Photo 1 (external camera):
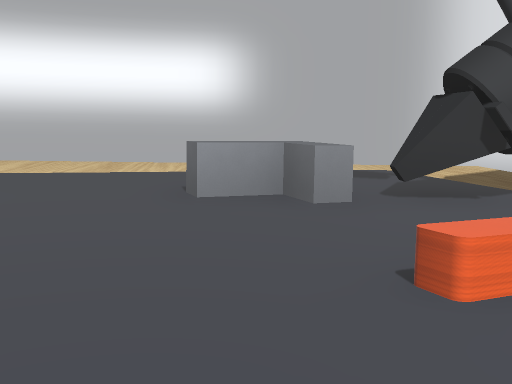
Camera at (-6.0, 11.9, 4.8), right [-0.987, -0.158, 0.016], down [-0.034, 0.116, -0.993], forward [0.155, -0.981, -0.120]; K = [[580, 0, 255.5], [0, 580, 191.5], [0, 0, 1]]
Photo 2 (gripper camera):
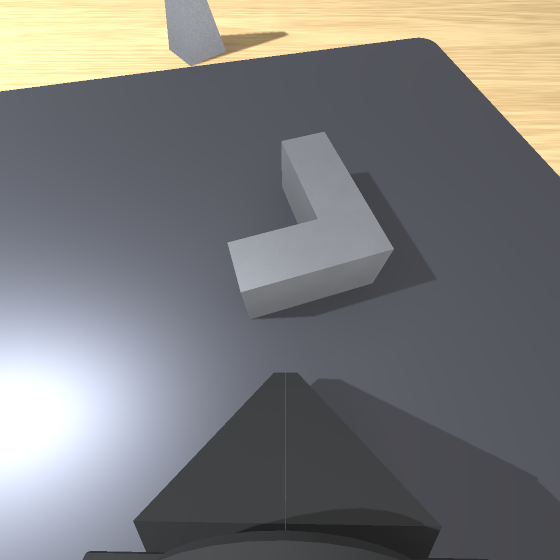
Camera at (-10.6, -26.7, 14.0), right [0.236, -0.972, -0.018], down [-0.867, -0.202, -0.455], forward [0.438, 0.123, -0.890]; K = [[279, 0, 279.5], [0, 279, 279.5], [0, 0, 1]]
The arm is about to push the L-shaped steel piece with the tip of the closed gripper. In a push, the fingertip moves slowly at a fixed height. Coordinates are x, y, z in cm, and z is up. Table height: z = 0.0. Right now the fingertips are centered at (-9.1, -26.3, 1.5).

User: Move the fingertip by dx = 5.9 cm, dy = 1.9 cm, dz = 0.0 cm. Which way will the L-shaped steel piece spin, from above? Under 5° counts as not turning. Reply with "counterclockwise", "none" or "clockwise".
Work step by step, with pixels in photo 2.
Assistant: The push goes from (285, 382) to (275, 257).
In photo 2, it goes mostly up.
The center of mass is at (312, 230).
The push's line passes left of the center of mass.
Pushing up, left of the center of mass, turns it clockwise.
Answer: clockwise

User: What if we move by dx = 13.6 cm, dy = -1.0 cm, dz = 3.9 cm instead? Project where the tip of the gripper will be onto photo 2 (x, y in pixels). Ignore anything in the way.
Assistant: (366, 103)

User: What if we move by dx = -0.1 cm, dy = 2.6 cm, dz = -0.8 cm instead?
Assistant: (229, 372)

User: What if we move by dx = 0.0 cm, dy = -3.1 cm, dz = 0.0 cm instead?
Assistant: (359, 400)
